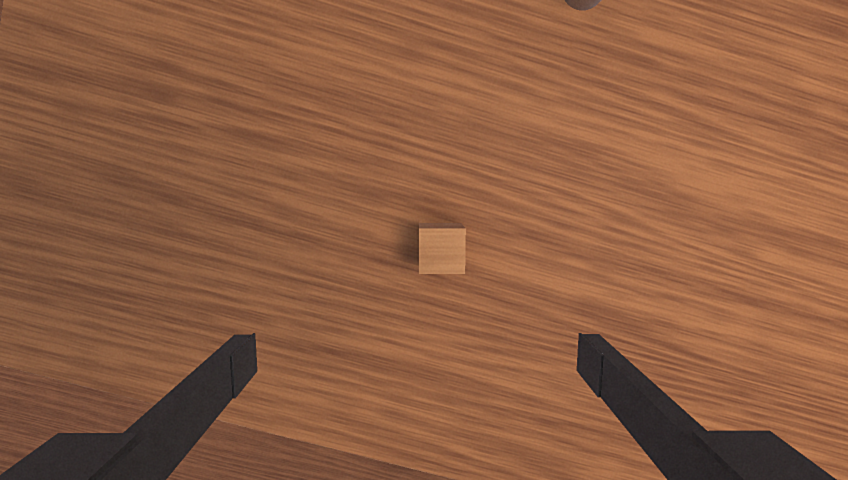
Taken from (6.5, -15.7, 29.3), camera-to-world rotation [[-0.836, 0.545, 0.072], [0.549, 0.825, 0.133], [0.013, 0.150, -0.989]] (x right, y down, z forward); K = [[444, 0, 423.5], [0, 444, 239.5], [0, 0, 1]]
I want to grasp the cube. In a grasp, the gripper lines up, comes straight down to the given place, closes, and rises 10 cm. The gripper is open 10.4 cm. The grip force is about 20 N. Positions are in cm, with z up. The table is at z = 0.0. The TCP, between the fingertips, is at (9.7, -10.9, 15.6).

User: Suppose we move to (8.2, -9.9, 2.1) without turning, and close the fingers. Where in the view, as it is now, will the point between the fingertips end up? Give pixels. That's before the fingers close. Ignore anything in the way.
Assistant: (446, 264)

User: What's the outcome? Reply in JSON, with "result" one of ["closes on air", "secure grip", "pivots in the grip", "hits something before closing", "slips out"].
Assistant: {"result": "secure grip"}

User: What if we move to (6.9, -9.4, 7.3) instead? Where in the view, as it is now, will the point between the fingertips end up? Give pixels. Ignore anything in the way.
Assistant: (480, 281)

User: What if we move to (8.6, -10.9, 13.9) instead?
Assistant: (443, 317)
